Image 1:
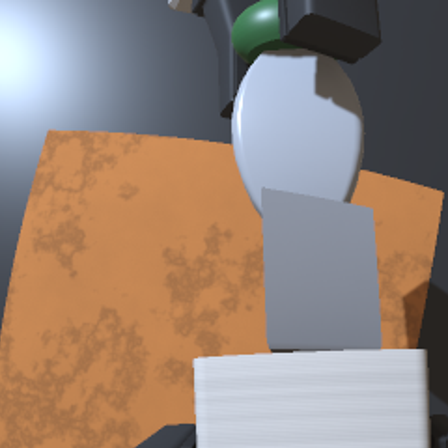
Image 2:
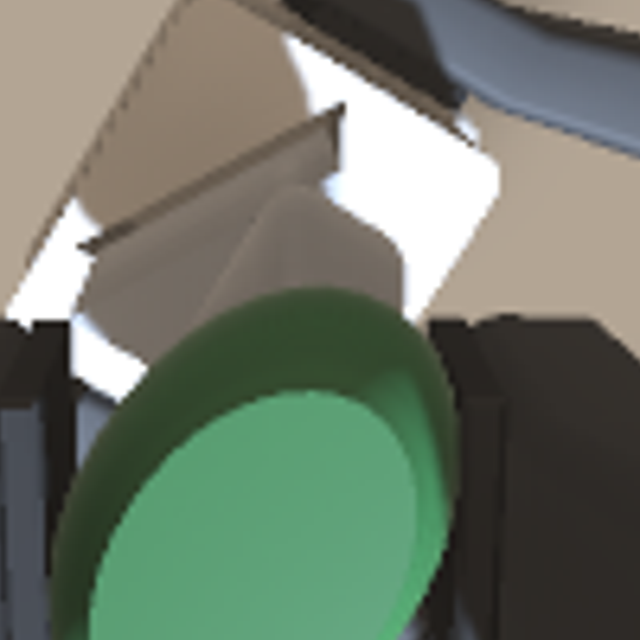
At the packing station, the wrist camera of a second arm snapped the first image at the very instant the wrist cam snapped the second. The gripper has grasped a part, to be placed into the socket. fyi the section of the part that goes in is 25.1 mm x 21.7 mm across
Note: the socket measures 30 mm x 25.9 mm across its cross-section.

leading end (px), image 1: (309, 354)
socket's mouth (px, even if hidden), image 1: (310, 361)
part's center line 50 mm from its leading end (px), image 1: (297, 130)
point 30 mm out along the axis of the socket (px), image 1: (303, 218)
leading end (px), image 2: (246, 252)
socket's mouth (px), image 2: (251, 250)
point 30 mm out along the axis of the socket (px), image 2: (252, 318)
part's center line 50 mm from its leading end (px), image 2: (248, 386)
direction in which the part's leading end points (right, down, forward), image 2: [0.06, -0.32, 0.95]
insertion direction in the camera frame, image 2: [0.06, -0.32, 0.95]
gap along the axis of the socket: 0.15 cm
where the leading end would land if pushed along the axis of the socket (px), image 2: (246, 249)
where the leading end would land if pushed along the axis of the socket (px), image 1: (309, 362)
